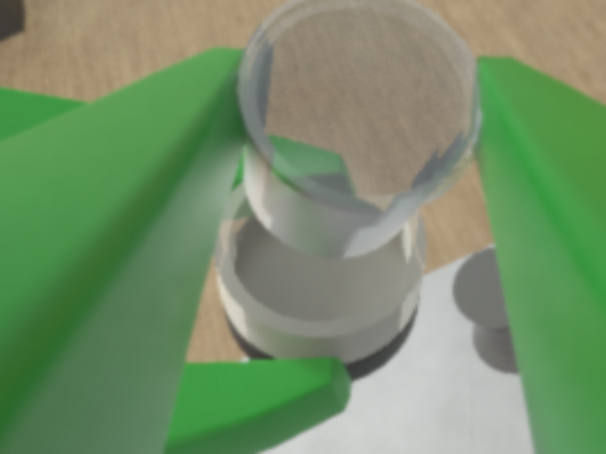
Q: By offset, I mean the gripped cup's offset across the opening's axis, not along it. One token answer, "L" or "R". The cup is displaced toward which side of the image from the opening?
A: R
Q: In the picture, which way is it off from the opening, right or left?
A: right
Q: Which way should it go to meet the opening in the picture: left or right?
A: Left
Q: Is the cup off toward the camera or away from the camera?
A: toward the camera
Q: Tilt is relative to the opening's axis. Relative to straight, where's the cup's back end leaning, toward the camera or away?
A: It's leaning toward the camera.
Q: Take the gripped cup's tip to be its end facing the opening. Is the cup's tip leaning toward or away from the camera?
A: It's leaning away from the camera.
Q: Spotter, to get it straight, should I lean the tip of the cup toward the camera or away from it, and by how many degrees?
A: Toward the camera, 12°
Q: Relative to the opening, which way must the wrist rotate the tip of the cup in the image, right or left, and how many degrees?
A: Right, 9 degrees
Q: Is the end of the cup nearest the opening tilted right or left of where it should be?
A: left
